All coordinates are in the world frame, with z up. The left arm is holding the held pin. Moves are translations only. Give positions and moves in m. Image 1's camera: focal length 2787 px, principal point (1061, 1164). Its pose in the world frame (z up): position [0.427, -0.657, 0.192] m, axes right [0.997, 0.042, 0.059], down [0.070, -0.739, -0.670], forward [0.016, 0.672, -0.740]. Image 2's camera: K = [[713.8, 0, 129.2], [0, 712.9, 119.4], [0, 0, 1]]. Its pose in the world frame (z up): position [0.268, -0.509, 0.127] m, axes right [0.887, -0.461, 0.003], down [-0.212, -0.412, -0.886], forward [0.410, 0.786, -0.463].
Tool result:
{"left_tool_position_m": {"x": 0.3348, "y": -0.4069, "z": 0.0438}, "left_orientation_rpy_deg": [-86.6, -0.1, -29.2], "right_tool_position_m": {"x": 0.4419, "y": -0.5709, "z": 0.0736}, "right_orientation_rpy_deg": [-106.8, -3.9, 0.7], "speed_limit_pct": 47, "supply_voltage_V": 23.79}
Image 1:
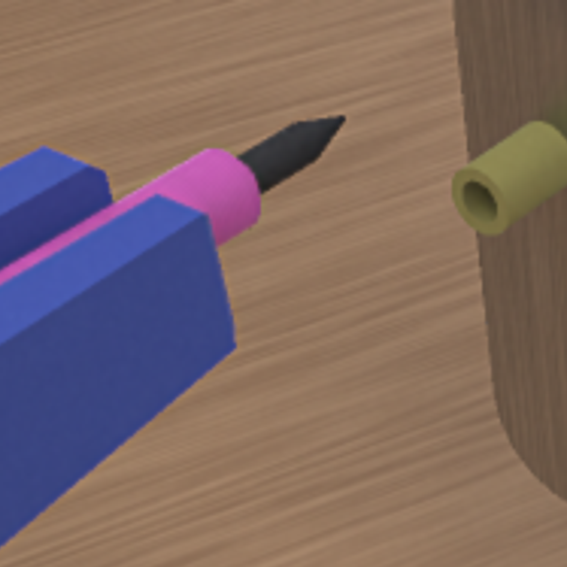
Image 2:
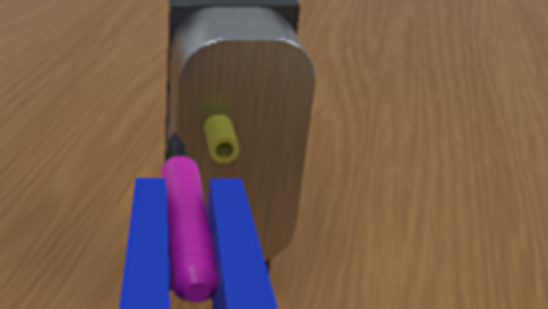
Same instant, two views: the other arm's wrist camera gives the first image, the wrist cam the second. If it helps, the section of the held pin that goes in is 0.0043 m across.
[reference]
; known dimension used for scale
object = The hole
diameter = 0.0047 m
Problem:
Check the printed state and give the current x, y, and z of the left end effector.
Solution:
{"x": 0.3348, "y": -0.4069, "z": 0.0438}

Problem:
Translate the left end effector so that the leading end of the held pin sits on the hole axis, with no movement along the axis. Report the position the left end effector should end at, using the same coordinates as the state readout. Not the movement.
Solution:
{"x": 0.3468, "y": -0.4128, "z": 0.0364}
